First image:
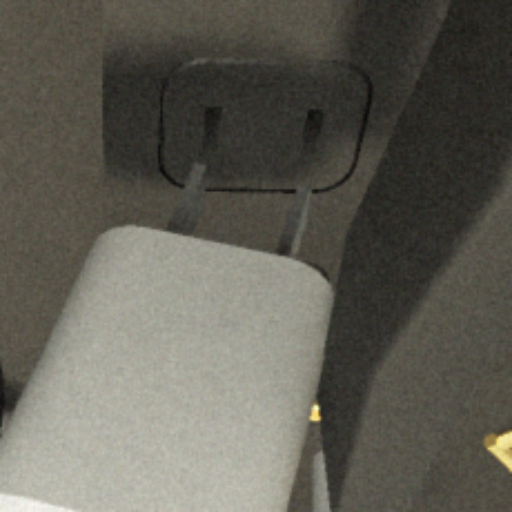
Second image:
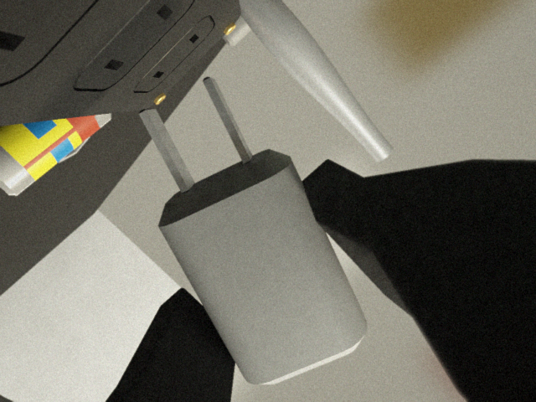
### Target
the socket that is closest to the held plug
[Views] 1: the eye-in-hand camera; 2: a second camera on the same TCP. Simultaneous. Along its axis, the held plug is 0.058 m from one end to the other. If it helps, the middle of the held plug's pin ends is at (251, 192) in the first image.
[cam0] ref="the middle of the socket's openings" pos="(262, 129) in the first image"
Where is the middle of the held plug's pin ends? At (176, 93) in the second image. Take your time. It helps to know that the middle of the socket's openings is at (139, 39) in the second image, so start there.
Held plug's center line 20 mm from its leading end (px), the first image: (208, 307)
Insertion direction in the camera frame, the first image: [0.00, -0.79, 0.61]
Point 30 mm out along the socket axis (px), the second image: (257, 165)
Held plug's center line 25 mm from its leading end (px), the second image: (238, 213)
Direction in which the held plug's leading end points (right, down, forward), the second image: [-0.43, -0.88, -0.22]
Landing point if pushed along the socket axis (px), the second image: (133, 47)
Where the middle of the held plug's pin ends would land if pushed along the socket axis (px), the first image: (246, 134)
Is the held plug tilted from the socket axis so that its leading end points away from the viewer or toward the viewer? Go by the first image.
Away
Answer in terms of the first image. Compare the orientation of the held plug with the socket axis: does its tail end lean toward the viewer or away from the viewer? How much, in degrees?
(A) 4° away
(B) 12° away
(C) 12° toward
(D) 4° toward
D
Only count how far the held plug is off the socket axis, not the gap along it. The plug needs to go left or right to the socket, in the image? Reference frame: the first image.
Right
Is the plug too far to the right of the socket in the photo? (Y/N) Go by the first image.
N
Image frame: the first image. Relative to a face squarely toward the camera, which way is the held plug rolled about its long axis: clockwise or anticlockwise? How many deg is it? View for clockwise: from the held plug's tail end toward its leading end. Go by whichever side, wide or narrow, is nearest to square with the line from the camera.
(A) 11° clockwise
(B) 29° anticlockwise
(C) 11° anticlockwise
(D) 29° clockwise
C
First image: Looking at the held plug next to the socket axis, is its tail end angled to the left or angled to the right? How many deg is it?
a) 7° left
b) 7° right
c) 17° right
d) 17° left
d
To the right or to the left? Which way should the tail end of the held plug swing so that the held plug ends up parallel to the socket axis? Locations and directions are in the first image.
Right
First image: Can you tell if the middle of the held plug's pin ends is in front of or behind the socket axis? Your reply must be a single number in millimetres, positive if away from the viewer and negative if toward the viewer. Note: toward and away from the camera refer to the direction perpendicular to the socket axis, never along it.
1
